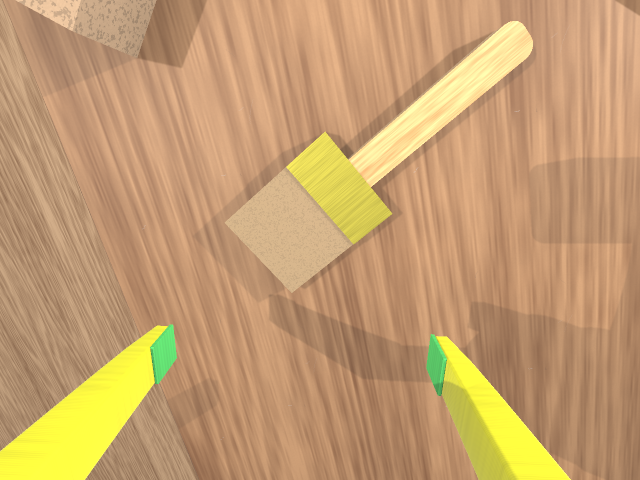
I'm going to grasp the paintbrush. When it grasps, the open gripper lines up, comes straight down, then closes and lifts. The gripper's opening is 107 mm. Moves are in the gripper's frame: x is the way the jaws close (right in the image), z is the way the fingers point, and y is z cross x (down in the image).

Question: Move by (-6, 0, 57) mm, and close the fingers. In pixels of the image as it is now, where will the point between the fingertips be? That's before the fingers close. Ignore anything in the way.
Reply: (298, 288)

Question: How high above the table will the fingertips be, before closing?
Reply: 6 mm

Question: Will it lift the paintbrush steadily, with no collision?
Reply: No

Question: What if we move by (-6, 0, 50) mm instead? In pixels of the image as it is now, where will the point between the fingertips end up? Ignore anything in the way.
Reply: (297, 293)
